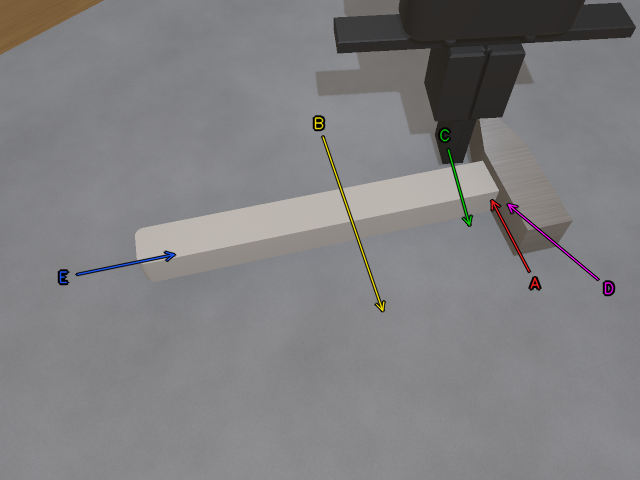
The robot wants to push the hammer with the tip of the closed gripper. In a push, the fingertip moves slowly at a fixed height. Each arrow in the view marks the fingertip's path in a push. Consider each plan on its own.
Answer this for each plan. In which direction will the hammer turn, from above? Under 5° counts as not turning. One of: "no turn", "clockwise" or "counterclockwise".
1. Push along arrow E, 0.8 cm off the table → no turn
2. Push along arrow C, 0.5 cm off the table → counterclockwise
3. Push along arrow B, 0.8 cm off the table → counterclockwise
